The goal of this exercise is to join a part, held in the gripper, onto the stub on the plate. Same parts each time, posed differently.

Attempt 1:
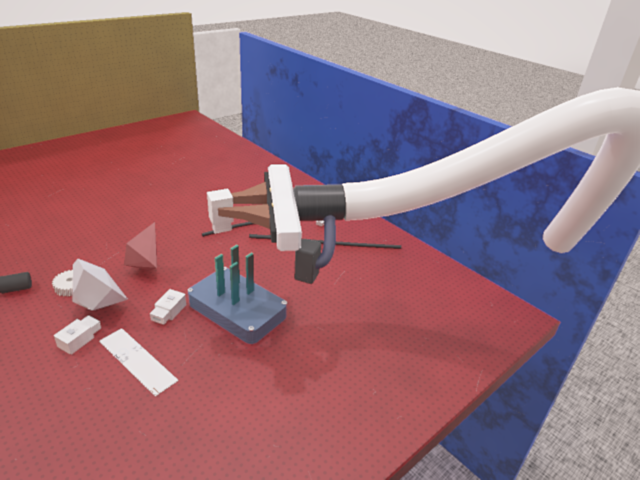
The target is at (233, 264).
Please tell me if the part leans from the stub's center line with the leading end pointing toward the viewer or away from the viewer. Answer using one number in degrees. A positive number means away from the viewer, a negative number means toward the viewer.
2.0

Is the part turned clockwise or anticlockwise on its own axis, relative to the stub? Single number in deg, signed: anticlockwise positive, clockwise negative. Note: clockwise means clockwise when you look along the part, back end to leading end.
-28.9
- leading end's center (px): (222, 229)
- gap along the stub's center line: 53.0 mm

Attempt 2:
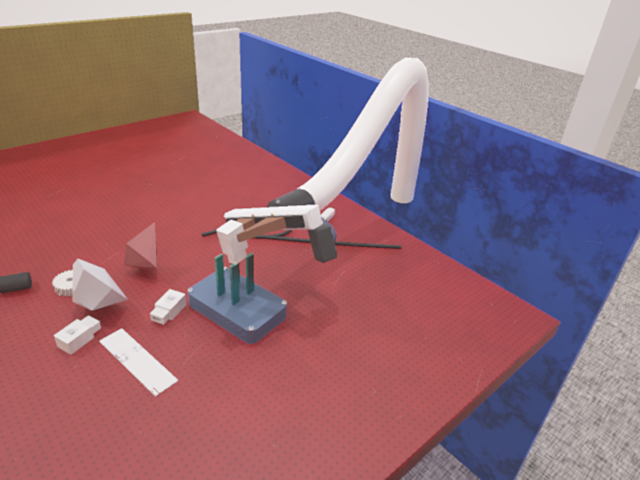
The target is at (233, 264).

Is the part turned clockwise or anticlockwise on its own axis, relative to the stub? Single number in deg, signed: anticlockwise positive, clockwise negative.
-0.6

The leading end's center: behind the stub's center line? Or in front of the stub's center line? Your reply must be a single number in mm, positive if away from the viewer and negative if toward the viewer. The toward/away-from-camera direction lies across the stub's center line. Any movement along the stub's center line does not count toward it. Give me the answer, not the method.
-6.0
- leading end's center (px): (238, 259)
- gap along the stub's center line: 12.1 mm

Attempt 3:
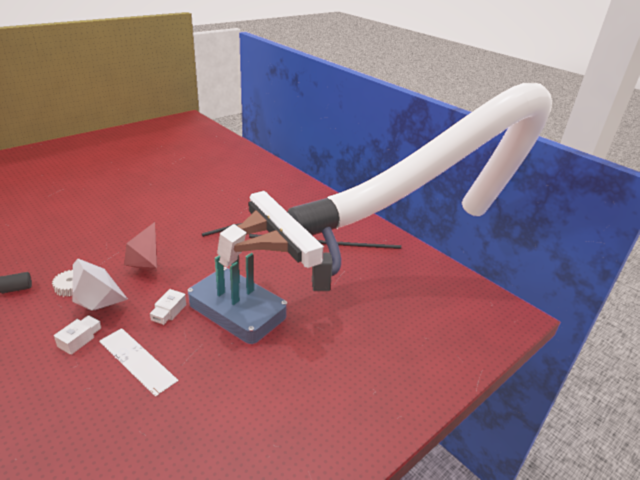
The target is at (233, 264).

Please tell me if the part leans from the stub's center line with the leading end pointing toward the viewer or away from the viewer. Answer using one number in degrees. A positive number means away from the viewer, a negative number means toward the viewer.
10.2

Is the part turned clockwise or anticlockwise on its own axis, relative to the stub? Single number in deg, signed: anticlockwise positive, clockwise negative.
4.2

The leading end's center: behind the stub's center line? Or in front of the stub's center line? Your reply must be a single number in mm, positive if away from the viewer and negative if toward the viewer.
-0.7
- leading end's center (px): (228, 260)
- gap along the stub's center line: 6.5 mm

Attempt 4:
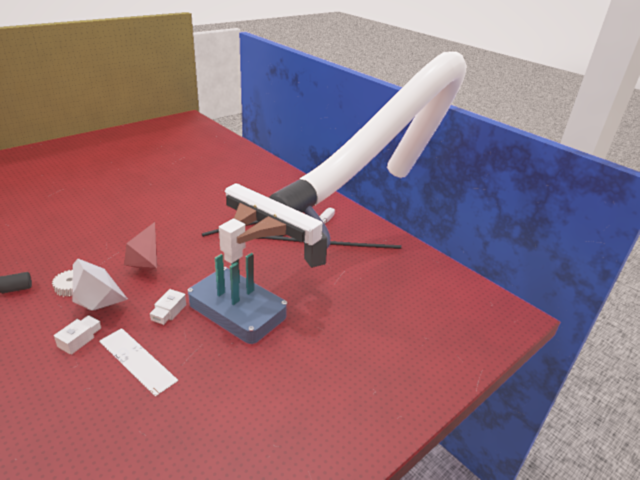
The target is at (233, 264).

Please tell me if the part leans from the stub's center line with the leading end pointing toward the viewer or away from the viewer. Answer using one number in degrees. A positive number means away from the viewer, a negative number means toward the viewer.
0.0

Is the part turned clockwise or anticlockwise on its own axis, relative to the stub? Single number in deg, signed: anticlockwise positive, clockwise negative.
0.0

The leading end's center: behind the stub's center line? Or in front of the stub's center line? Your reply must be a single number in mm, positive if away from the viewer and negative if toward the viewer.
0.0
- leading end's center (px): (233, 257)
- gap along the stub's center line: 10.0 mm

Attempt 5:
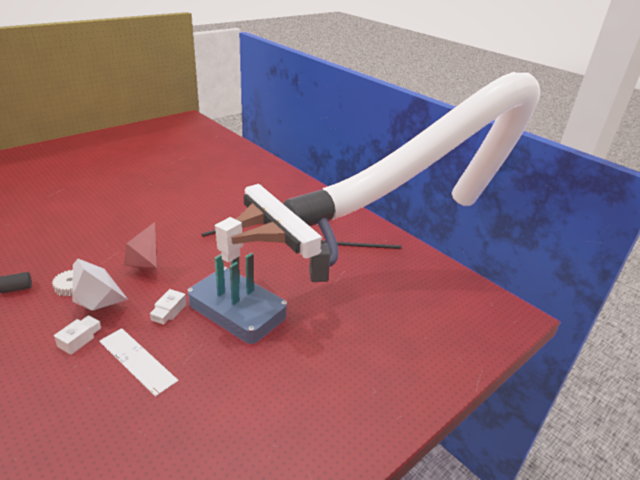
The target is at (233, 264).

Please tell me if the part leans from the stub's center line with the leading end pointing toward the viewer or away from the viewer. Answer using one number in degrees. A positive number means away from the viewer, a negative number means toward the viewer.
-2.0

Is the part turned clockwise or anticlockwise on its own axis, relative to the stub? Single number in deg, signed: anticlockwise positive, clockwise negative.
-1.0

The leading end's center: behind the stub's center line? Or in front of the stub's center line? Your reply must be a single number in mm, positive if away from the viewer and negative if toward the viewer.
-3.0
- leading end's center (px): (231, 257)
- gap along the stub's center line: 13.5 mm
